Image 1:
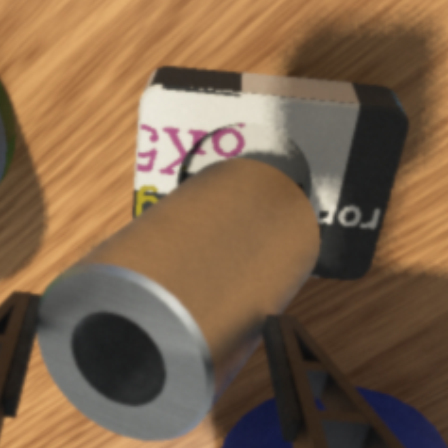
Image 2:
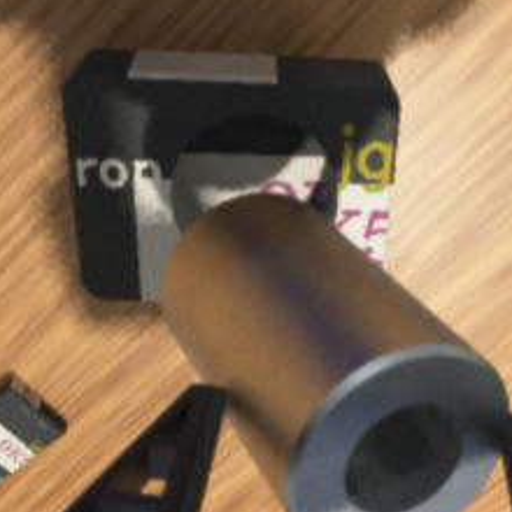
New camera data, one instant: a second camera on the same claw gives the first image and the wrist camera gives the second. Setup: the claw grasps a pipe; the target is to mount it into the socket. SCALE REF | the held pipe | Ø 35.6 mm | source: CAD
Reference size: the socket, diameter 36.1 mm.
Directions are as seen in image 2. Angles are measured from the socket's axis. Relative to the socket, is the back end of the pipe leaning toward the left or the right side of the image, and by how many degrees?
Toward the right side, 21 degrees
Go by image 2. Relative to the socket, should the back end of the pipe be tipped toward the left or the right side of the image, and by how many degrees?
Toward the left side, 21 degrees
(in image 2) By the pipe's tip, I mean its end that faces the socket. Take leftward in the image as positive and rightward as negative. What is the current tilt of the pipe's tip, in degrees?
21°
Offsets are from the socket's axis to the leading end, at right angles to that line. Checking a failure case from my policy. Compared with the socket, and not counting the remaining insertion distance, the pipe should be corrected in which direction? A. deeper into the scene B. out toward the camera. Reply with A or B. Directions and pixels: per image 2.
B
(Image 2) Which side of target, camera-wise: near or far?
Far.
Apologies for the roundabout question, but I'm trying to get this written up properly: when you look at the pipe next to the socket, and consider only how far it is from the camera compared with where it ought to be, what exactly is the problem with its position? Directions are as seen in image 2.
It's too far from the camera
